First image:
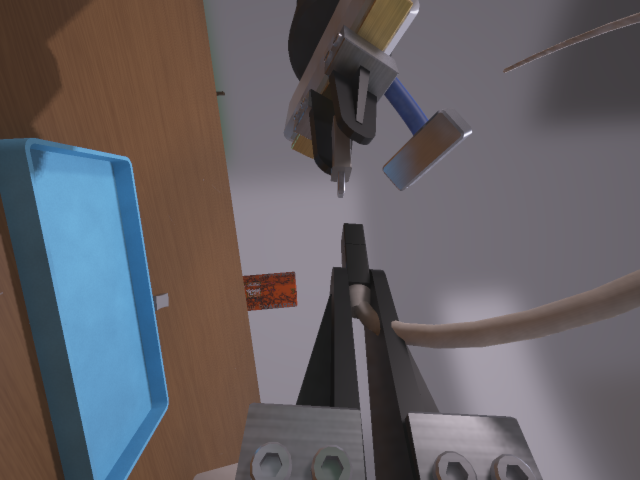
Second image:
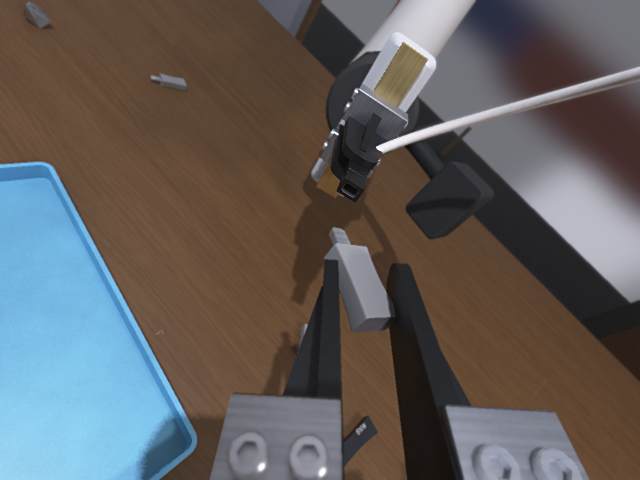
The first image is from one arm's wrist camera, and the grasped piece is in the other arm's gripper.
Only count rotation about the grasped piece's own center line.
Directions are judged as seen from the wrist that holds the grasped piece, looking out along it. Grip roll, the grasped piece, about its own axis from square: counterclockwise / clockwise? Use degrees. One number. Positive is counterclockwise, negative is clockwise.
-28.1

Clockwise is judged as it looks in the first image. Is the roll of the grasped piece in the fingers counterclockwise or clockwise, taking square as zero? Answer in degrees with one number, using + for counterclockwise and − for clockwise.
28.1
